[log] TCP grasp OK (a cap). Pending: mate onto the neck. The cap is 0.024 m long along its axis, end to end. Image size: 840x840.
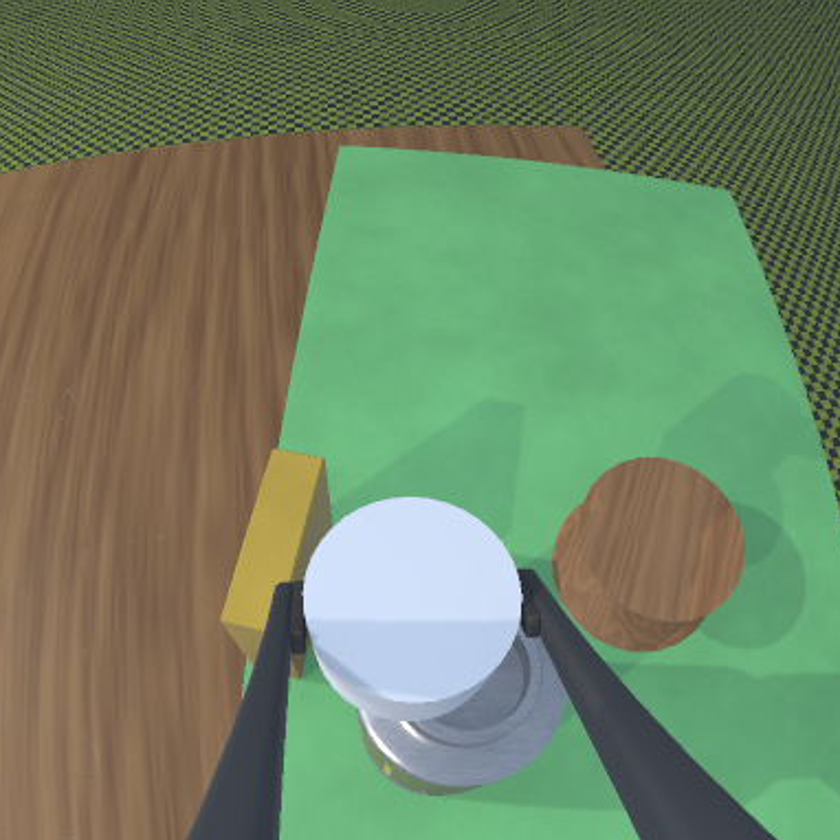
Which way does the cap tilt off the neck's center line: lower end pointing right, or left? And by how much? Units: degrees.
1° left

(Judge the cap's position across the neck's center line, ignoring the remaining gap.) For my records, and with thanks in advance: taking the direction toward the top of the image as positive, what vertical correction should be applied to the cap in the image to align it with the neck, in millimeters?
-6 mm

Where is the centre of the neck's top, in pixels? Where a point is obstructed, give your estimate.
[469, 669]

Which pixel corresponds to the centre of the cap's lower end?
[406, 630]

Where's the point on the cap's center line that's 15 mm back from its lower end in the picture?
[410, 609]

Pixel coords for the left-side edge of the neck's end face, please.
[395, 668]

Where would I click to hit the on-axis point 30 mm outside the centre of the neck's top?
[489, 635]

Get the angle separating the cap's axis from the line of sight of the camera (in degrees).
16

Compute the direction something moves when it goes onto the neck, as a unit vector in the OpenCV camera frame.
[-0.07, 0.56, 0.82]

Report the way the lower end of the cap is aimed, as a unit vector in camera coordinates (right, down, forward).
[-0.08, 0.56, 0.82]

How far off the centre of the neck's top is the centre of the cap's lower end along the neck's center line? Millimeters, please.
Hard to tell from nearly end-on: about 5 to 22 mm. A look from the side would help.

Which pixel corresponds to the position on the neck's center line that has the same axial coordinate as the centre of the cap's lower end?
[477, 656]

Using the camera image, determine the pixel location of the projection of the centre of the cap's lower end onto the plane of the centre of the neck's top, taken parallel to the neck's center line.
[403, 645]
